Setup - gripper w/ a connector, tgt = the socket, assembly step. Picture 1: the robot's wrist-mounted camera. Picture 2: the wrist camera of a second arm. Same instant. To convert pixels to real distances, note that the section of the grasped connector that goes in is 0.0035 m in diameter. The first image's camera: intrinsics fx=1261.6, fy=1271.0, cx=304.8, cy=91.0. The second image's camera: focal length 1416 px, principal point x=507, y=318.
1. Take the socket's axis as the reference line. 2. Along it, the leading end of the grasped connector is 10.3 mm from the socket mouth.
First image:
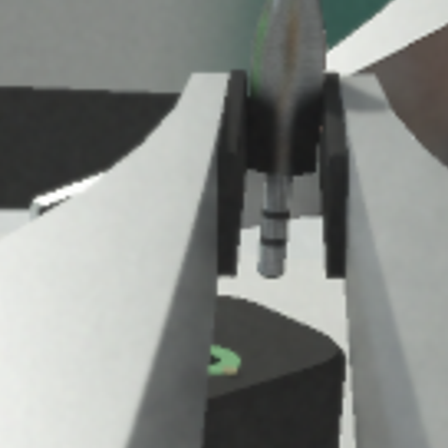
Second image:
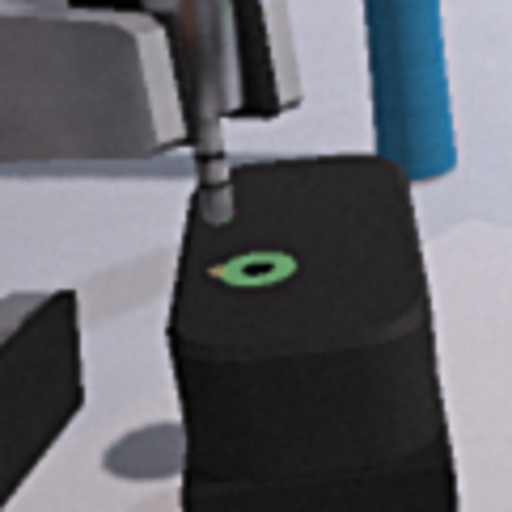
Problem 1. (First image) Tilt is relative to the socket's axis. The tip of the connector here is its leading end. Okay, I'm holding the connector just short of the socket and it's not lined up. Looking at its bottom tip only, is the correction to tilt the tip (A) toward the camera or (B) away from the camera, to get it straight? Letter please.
B
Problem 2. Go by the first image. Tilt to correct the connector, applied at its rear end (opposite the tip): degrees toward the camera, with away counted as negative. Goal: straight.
1.9°
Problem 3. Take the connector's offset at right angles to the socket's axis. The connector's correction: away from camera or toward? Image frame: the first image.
Toward the camera.
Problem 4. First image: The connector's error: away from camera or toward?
Away from the camera.
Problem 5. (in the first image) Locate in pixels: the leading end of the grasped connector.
x=270, y=275
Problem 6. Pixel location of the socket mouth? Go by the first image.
x=203, y=359
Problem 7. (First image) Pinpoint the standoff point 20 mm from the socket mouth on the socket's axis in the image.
x=215, y=204
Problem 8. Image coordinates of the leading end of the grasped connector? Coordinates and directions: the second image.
x=218, y=219
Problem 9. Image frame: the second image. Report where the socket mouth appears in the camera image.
x=257, y=269
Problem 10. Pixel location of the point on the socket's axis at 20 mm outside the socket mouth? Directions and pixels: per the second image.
x=233, y=114
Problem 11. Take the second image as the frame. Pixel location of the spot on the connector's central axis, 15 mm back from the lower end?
x=200, y=94
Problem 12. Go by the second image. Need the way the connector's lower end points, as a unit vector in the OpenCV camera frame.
[0.04, 0.87, 0.48]
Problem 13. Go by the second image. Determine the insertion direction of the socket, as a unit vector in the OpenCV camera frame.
[0.06, 0.88, 0.46]
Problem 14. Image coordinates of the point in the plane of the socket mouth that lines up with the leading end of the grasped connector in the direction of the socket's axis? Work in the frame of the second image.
x=232, y=299
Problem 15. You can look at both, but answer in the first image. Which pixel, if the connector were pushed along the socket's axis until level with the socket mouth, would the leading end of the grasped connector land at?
x=264, y=353
